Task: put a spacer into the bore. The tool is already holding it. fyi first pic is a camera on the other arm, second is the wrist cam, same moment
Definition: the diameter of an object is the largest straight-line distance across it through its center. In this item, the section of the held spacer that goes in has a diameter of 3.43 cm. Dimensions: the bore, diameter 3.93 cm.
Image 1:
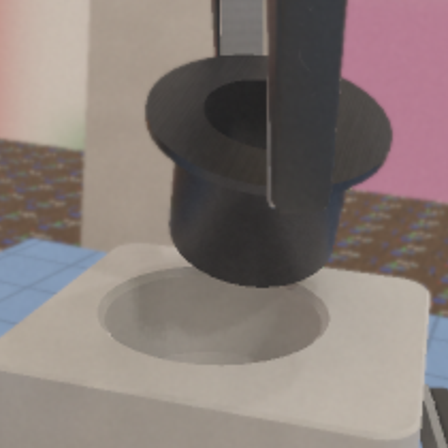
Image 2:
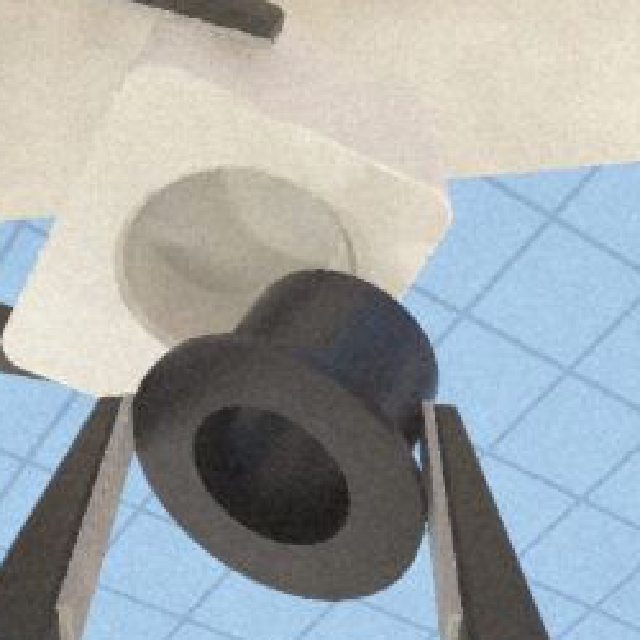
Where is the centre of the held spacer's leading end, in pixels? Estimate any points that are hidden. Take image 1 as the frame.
x=252, y=228
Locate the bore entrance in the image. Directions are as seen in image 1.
x=214, y=308
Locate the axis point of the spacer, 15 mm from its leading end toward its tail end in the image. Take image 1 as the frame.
x=261, y=169
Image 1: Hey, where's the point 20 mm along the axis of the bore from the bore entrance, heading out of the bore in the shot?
x=219, y=203
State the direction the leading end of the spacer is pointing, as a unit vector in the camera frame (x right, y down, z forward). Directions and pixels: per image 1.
[-0.12, 0.84, 0.53]
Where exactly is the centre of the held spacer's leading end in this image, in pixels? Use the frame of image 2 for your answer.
x=341, y=356
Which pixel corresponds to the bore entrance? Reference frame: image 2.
x=235, y=271
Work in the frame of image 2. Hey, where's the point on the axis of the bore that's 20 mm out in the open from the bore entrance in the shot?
x=221, y=348
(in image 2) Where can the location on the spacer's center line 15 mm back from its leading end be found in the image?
x=305, y=416
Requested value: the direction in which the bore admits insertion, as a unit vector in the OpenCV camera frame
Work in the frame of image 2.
[0.00, -0.42, 0.91]
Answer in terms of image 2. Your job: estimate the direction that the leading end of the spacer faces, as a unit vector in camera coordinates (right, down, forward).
[0.37, -0.38, 0.85]
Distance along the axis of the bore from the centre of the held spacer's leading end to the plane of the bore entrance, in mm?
8.8 mm
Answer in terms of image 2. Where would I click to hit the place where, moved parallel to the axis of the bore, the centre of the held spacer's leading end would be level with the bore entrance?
x=341, y=323
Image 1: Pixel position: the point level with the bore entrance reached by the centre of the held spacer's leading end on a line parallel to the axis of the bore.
x=250, y=268
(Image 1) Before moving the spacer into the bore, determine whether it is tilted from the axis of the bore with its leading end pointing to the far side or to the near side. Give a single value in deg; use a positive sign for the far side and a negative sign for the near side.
21.3
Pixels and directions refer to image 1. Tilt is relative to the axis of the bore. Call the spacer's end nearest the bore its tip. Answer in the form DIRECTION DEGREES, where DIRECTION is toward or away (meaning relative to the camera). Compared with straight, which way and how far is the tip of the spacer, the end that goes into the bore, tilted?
away 21.3
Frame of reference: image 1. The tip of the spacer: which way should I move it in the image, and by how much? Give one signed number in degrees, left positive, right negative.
-4.1°
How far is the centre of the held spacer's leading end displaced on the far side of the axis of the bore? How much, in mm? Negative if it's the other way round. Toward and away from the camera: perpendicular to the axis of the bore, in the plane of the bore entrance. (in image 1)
20.3
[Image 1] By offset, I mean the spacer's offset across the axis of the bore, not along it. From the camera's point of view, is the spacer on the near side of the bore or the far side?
The far side.
